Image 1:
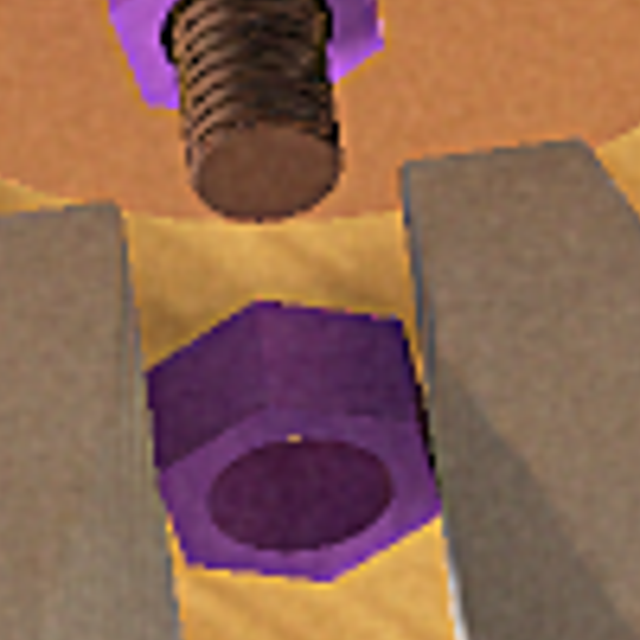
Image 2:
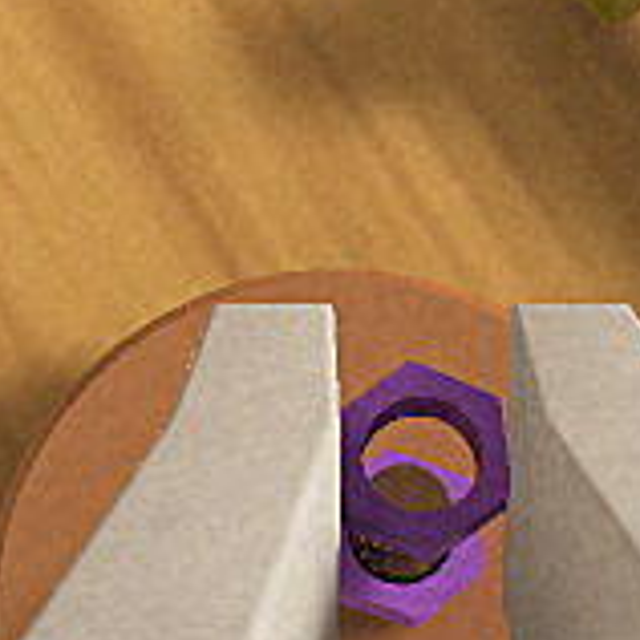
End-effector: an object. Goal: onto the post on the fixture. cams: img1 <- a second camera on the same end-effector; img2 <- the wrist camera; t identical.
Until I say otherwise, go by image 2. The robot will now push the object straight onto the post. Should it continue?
Yes. It's lined up and straight, so push it straight on.
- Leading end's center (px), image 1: [285, 385]
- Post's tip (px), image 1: [266, 175]
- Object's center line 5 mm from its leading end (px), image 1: [299, 493]
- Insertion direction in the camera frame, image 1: [-0.07, -0.78, 0.62]
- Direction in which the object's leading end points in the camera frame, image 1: [-0.07, -0.78, 0.62]
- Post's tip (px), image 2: [406, 509]
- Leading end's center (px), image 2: [418, 472]
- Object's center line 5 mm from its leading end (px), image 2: [422, 454]
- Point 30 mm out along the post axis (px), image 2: [429, 396]
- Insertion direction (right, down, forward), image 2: [0.00, 0.22, 0.98]
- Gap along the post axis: 10.0 mm
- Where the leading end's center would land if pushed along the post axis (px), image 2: [410, 506]
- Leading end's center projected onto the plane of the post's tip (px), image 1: [259, 179]
